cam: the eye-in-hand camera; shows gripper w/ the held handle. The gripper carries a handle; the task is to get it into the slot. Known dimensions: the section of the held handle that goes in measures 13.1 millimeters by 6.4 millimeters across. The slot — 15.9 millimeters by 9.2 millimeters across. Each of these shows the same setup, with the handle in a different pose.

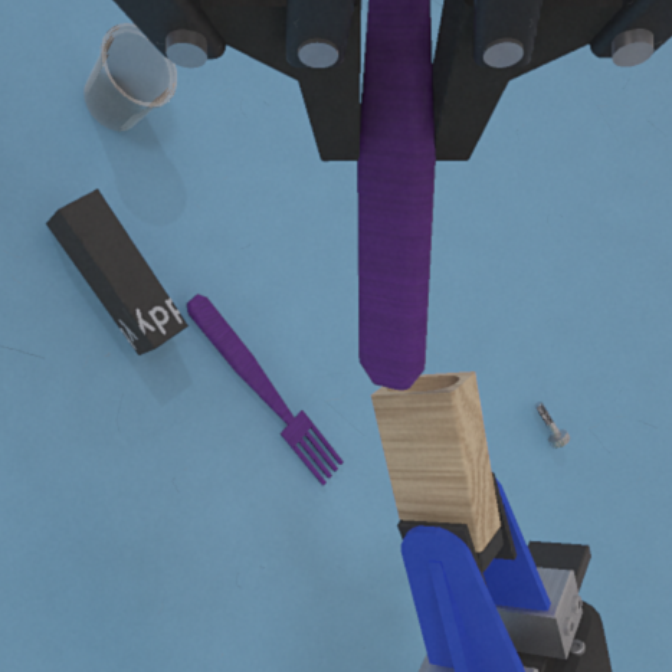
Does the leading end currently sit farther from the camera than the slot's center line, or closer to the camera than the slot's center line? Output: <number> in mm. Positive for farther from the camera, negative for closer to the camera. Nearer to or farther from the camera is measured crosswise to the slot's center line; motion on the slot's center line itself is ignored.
-11.2
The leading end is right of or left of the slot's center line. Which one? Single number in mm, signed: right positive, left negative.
-6.0

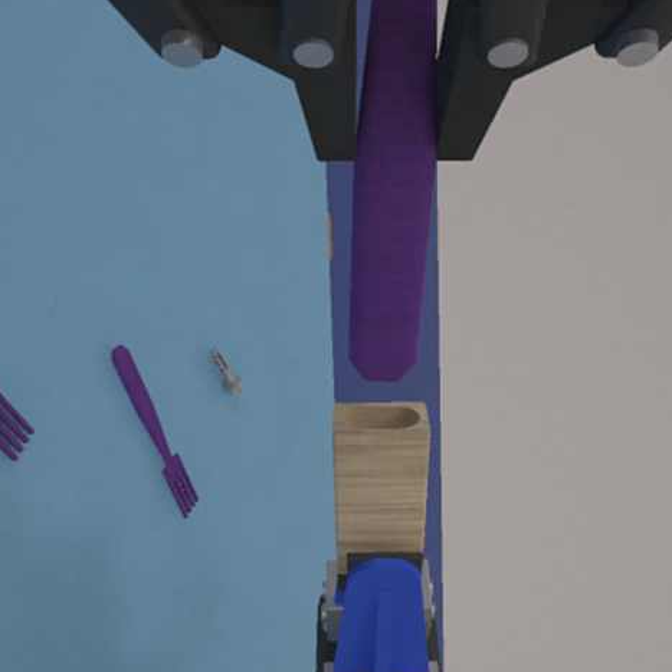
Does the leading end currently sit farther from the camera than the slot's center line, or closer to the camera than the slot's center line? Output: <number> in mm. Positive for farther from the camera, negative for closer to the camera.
1.2
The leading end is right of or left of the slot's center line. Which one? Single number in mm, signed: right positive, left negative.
0.2

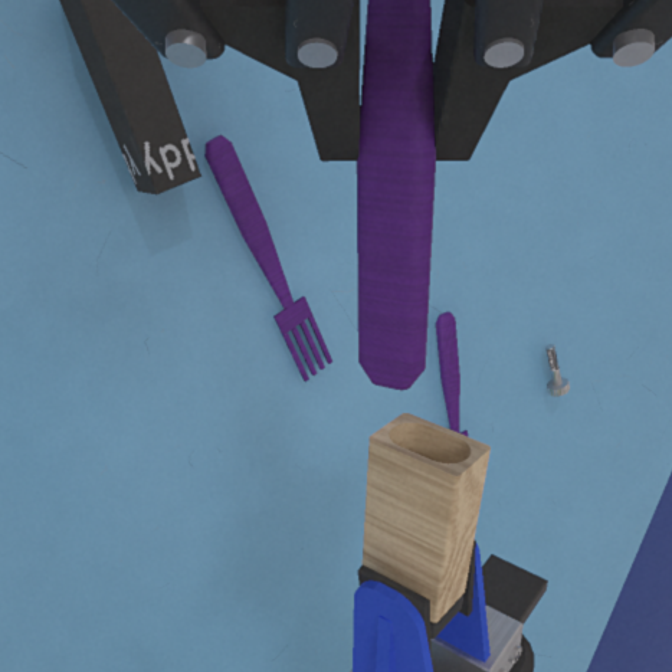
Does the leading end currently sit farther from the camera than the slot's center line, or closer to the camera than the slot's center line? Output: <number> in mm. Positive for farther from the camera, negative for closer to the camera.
11.9
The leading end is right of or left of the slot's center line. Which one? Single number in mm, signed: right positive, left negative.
-8.1
